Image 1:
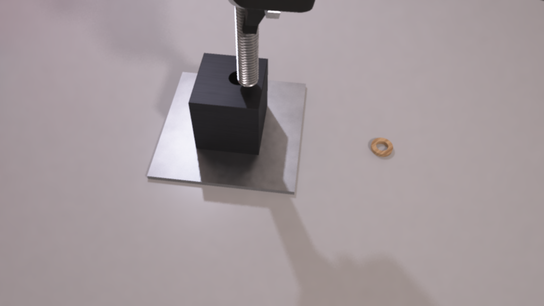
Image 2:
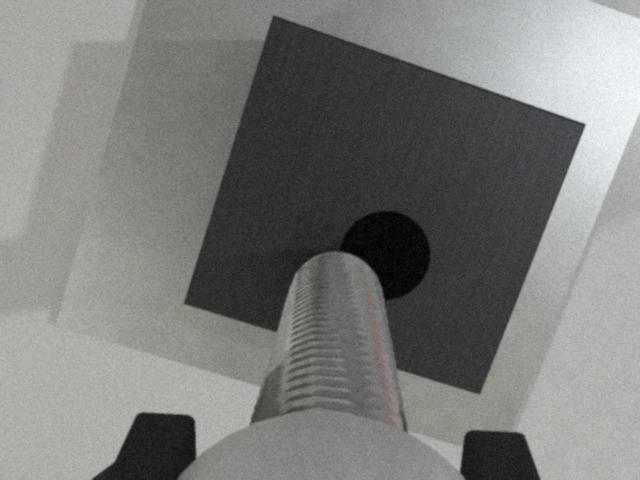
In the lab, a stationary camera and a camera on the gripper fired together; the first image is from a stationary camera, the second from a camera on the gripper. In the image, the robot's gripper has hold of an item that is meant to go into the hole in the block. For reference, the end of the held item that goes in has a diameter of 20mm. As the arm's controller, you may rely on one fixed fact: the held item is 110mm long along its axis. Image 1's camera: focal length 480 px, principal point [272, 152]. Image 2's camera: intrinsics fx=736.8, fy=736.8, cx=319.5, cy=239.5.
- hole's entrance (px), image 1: [239, 77]
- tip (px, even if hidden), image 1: [247, 79]
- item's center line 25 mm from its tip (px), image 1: [247, 60]
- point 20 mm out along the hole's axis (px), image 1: [238, 62]
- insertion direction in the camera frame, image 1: [-0.02, 0.62, 0.79]
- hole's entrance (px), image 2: [384, 256]
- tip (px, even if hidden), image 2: [335, 294]
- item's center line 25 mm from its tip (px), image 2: [333, 330]
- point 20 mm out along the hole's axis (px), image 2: [397, 277]
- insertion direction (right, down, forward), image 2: [-0.03, -0.19, 0.98]
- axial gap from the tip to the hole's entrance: 7.0 mm
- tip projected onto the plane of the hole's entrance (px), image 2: [333, 286]
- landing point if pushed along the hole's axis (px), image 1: [248, 85]
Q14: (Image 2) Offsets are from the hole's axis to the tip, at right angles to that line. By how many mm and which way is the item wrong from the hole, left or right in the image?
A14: 11.4 mm left
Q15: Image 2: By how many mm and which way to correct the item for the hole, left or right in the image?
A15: 11.4 mm right
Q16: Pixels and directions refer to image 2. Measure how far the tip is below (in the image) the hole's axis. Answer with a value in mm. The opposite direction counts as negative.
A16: 6.9
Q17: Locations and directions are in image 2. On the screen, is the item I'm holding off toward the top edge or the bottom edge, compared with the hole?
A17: bottom
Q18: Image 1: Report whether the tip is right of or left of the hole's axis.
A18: right
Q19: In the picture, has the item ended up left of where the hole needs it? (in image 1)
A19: No
